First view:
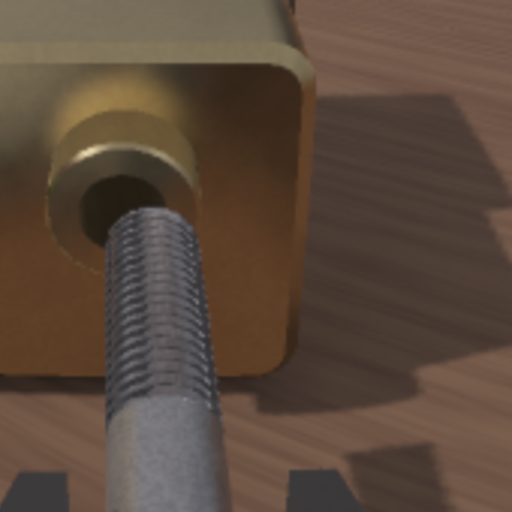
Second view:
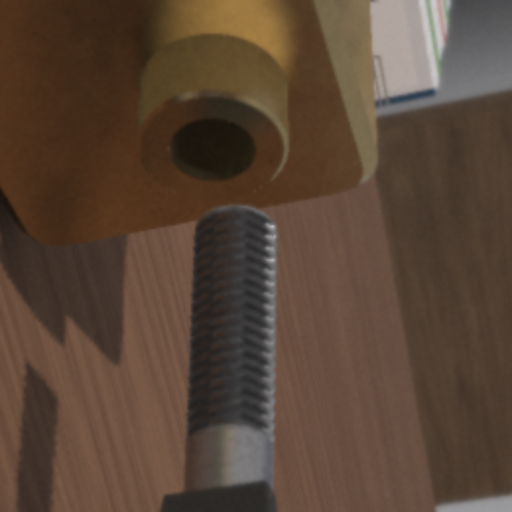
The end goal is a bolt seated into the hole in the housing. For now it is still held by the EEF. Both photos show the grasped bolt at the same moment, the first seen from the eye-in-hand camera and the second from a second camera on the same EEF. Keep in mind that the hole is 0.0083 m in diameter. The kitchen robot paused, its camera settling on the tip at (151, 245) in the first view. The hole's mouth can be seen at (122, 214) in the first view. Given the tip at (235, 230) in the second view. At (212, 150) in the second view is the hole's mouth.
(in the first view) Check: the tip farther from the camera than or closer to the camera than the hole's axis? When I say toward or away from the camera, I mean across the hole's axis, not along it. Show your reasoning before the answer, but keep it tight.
The first view: tip at (151, 245), hole at (122, 214)
The second view: tip at (235, 230), hole at (212, 150)
Let g be the gap along the axis, d the offset away from the first view's camera, and s the offset to the right in the first view
s ≈ 2.6 mm
In the first view it looks 2.5 mm out along the axis: 0.51 g + 0.86 d - 0.02 s = 2.5
In the second view it looks 7.1 mm out along the axis: 0.72 g + 0.19 d + 0.66 s = 7.1
Solving: g = 7.9 mm, d = -1.7 mm
Answer: Closer
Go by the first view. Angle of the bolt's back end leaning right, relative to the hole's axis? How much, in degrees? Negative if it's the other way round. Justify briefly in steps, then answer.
Tip at (151, 245)
30 mm back along its center line: (169, 508)
If it were straight, that would be at (152, 499)
The difference has a component of 17.4 px right
At about 16.46 px/mm, that's 17.4 / 16.46 = 1.1 mm
Its back end leans asin(1.1 / 30) = 2° that way, so its tip points left
Answer: 2
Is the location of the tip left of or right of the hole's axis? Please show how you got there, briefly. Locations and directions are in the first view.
Tip at (151, 245), hole at (122, 214)
Gap along the axis ≈ 7.8 mm
Pushed straight in, it lands at (151, 199)
Its miss has a component of 28.7 px right
Scale that way ≈ 11.0 px/mm
Offset = 28.7 / 11.0 = 2.6 mm
Answer: Right
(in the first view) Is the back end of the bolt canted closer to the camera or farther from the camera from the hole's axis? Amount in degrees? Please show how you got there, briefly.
Tip at (151, 245)
30 mm back along its center line: (169, 508)
If it were straight, that would be at (152, 499)
The difference has a component of 9.6 px farther from the camera
At about 11.02 px/mm, that's 9.6 / 11.02 = 0.9 mm
Its back end leans asin(0.9 / 30) = 2° that way, so its tip points closer to the camera
Answer: Farther, 2°
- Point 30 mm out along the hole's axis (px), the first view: (112, 434)
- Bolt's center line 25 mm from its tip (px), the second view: (229, 463)
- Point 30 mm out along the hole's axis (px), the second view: (209, 416)
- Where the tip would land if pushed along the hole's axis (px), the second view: (236, 166)
